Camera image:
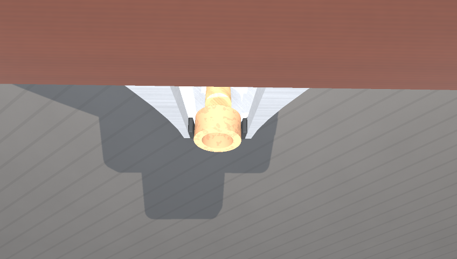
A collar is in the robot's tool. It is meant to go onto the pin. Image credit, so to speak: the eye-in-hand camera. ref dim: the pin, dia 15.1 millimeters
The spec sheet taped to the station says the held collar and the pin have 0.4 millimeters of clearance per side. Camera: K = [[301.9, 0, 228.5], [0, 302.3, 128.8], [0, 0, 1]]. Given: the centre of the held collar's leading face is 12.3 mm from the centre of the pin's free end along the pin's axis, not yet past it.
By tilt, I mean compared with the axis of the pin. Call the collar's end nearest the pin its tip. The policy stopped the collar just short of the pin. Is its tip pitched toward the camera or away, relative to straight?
Its tip is pitched toward the camera.
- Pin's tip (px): [218, 106]
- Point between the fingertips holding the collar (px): [217, 132]
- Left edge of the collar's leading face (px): [195, 117]
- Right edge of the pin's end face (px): [228, 106]
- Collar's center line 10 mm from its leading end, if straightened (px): [218, 128]
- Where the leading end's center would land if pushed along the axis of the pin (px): [218, 106]
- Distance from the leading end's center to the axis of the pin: 0 mm
